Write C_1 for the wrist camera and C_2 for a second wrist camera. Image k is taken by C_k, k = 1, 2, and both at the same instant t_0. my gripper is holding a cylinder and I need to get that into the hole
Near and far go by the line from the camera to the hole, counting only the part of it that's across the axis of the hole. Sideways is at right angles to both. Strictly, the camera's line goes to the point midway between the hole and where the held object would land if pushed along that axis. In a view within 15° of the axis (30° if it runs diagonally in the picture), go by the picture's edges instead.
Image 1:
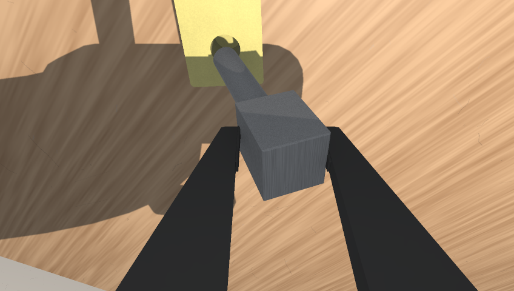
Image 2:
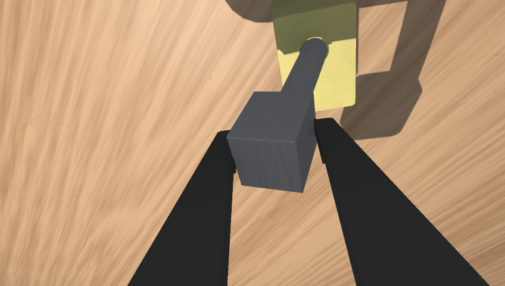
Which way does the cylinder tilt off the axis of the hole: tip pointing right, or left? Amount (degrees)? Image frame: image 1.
left, 19°

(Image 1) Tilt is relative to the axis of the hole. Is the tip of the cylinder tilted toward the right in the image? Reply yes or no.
no

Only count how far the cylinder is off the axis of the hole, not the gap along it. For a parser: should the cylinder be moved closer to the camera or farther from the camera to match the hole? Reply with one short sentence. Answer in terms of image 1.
It should be moved closer to the camera.

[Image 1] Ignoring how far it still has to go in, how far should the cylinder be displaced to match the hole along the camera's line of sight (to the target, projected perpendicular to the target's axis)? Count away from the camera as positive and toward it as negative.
-3 mm

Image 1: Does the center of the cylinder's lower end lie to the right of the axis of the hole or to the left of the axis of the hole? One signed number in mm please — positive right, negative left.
1

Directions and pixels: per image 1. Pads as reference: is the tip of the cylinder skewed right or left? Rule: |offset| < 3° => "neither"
left

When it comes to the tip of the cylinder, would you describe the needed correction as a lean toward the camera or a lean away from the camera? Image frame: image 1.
Toward
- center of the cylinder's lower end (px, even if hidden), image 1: [225, 58]
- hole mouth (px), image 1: [225, 49]
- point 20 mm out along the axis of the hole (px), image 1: [222, 65]
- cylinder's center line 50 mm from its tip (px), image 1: [254, 103]
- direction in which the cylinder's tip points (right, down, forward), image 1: [-0.33, -0.60, 0.73]
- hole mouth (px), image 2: [314, 51]
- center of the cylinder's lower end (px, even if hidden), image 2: [315, 49]
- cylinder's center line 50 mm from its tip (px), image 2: [294, 97]
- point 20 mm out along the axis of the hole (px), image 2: [320, 66]
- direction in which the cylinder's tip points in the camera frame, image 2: [0.32, -0.64, 0.70]
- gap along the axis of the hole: 5 mm
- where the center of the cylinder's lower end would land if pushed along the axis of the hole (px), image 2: [314, 46]
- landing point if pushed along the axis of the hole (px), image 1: [225, 55]
